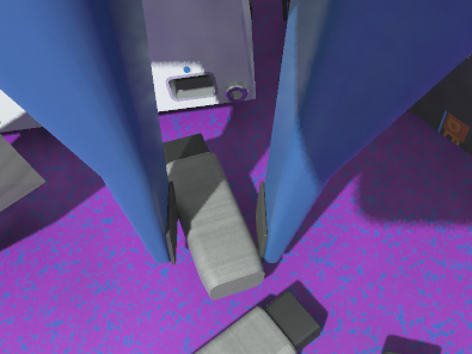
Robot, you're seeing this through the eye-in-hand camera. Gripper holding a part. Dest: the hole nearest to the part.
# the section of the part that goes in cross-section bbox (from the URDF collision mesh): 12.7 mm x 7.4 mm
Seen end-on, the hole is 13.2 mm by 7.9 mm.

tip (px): x=181, y=146
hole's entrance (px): x=192, y=87
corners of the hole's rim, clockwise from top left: x=167, y=79, x=210, y=73, x=215, y=93, x=174, y=99
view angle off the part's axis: 51°
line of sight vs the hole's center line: 43°
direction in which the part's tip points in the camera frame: [-0.34, -0.84, 0.42]
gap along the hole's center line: 20 mm
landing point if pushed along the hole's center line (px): x=183, y=97
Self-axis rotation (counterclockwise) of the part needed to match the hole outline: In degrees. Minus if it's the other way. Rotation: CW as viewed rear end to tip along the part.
10
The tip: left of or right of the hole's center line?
left
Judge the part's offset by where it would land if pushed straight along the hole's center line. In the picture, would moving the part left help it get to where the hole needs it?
No
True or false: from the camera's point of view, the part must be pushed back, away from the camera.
False
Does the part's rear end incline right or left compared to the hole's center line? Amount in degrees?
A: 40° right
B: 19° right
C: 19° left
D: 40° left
B
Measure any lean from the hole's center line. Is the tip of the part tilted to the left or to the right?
The tip is tilted to the left.
